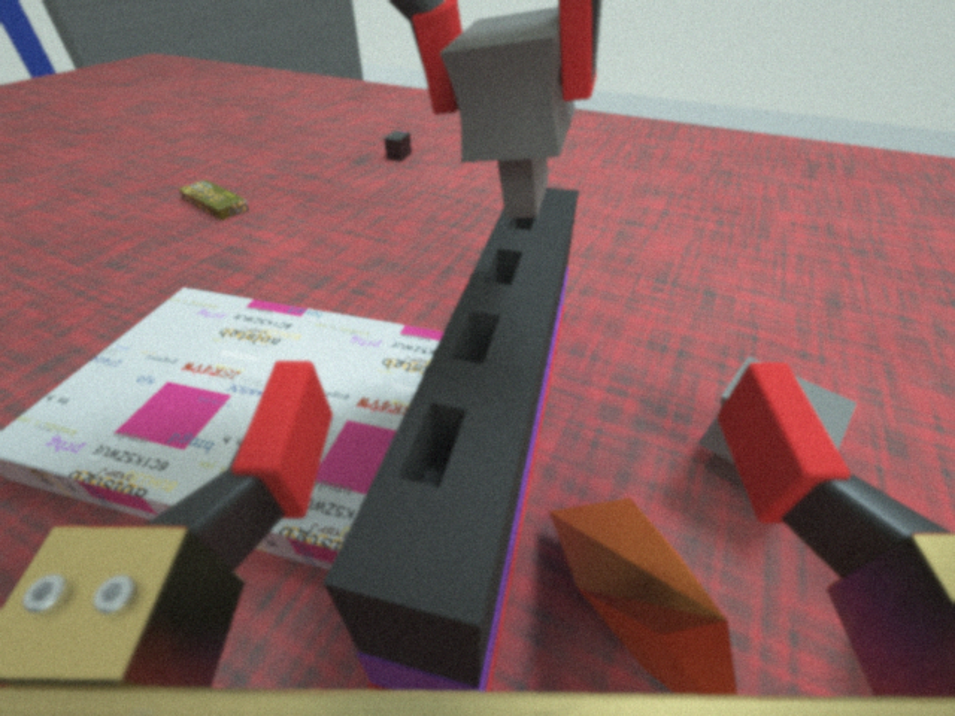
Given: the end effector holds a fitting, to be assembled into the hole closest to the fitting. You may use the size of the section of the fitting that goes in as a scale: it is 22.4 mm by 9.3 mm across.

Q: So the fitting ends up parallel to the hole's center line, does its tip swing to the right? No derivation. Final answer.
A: No
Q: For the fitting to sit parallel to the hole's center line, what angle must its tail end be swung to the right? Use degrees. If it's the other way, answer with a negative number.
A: 10
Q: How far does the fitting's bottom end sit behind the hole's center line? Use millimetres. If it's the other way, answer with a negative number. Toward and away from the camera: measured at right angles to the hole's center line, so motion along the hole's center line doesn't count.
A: -6
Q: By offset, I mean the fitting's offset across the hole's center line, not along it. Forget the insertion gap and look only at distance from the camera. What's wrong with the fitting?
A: Too close to the camera.
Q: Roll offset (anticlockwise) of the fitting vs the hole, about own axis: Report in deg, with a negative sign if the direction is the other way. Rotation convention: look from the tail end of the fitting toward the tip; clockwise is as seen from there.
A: -1
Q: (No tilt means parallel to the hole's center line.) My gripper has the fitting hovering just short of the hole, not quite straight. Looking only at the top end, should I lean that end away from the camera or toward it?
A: Away from the camera.
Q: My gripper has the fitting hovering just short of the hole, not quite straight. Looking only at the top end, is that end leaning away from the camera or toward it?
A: Toward the camera.
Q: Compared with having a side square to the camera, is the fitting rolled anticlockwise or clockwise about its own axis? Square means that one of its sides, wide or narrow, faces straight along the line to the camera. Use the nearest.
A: Clockwise
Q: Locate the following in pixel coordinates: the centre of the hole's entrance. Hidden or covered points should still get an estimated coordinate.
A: (504, 266)
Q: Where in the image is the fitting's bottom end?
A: (528, 200)
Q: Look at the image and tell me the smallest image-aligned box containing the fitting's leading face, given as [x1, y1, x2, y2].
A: [506, 183, 548, 218]
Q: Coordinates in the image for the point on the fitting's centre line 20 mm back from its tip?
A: (521, 131)
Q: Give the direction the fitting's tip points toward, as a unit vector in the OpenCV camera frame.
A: [0.17, 0.71, 0.68]
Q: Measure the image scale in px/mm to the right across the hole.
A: 2.9
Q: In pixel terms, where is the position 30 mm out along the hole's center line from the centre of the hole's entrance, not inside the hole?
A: (507, 181)
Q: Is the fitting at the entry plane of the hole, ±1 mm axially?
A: No
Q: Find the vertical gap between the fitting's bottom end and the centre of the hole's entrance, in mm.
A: 27
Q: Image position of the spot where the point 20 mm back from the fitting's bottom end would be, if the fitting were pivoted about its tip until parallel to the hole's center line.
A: (533, 129)
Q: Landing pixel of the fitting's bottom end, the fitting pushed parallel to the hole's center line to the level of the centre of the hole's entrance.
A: (522, 276)
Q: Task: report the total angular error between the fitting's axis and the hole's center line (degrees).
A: 10
